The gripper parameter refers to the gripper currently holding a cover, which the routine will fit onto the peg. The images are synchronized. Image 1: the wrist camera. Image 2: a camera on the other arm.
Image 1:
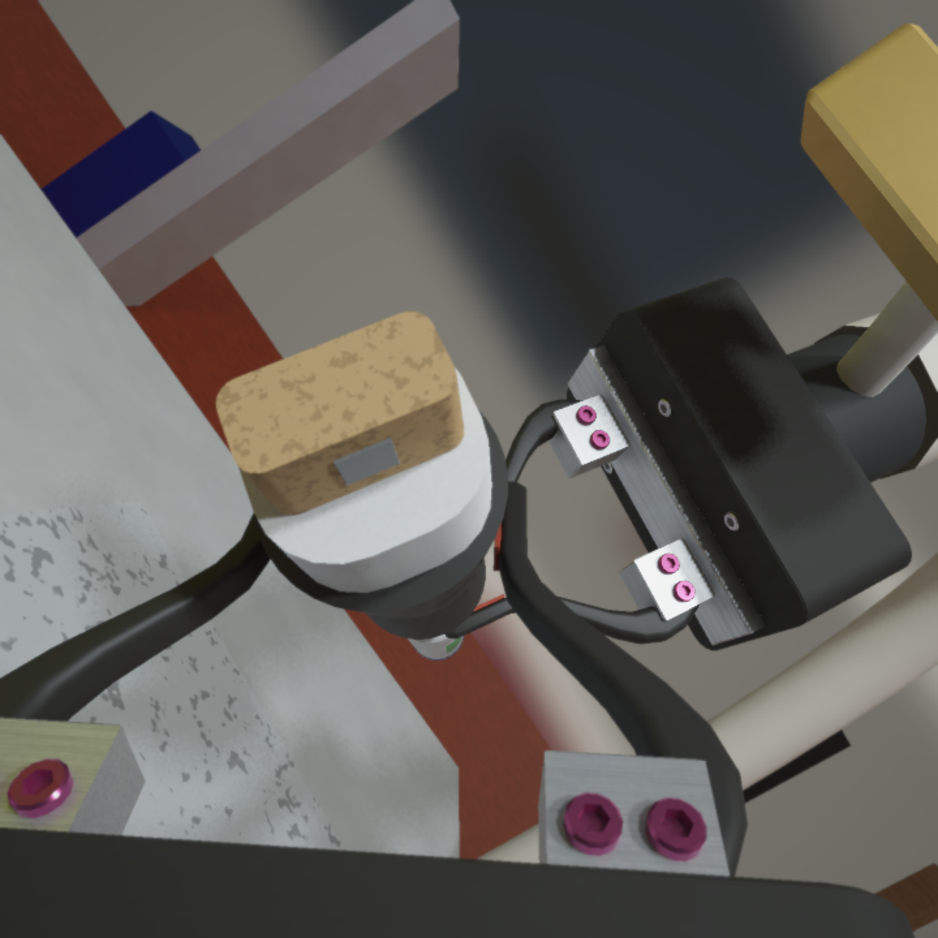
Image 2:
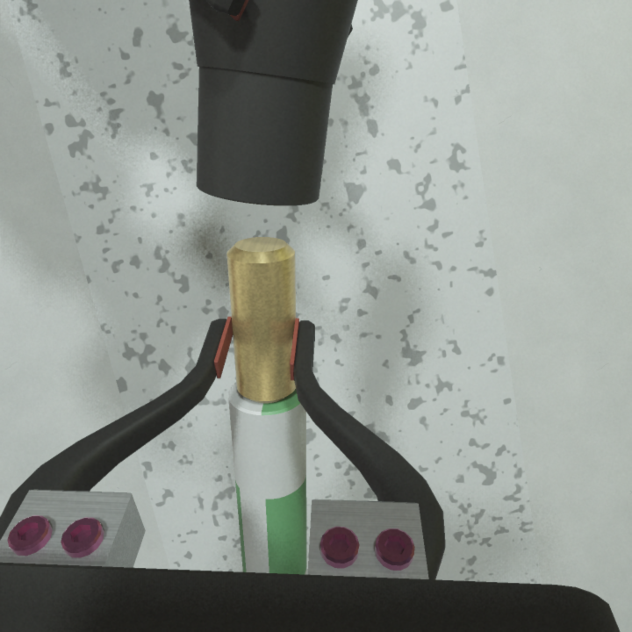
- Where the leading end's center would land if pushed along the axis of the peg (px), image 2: (260, 244)
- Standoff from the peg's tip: 12.1 mm
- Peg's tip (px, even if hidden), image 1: (423, 582)

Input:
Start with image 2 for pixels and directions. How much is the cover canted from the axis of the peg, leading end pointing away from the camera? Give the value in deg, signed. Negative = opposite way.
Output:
0
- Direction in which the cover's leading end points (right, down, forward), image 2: [-0.12, 0.91, 0.40]

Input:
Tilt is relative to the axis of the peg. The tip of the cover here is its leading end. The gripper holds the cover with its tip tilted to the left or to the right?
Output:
The tip is tilted to the left.
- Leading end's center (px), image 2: (258, 191)

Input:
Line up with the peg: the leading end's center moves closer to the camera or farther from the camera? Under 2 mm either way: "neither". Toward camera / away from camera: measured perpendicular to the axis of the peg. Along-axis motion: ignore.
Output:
neither
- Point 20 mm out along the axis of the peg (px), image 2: (256, 155)
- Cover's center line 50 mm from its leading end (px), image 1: (381, 488)
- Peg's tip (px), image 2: (260, 244)
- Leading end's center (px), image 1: (420, 573)
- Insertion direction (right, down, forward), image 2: [0.00, 0.91, 0.42]
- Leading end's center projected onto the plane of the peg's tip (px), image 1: (423, 582)
